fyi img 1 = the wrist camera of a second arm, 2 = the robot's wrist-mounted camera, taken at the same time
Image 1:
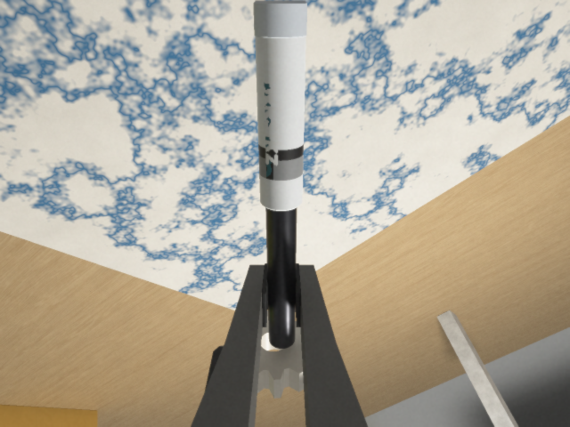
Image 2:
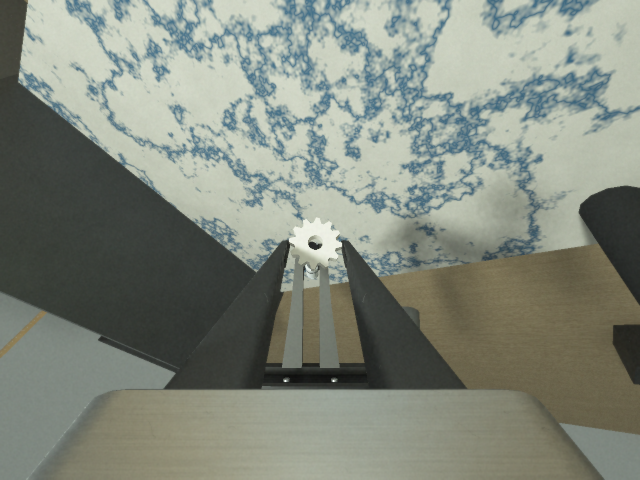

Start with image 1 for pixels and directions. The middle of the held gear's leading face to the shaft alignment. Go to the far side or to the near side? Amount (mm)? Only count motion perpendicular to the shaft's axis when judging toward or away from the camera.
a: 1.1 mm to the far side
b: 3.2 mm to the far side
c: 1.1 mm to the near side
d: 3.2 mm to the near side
c
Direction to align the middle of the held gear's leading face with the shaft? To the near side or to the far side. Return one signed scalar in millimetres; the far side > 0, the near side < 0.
-1.1
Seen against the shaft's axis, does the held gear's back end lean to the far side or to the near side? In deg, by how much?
0°
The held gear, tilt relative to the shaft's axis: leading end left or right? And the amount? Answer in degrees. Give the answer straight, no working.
0°
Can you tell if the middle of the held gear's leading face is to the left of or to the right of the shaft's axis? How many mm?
3.3 mm left
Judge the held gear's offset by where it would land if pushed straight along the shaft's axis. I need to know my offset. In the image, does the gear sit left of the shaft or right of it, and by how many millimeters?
Left of it, 3.3 mm
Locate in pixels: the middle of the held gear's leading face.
(273, 341)
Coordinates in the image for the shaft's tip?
(281, 338)
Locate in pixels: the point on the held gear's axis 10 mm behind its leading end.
(273, 358)
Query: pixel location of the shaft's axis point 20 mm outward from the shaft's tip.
(282, 373)
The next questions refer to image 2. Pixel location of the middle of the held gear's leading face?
(315, 246)
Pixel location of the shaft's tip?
(311, 248)
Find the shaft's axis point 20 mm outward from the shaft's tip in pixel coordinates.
(310, 240)
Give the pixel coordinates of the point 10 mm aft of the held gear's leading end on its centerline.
(315, 242)
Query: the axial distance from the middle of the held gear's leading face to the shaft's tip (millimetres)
2.2
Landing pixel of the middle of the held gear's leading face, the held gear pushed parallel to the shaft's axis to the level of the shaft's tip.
(315, 246)
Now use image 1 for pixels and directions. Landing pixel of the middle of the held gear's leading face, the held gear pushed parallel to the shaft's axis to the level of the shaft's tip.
(273, 337)
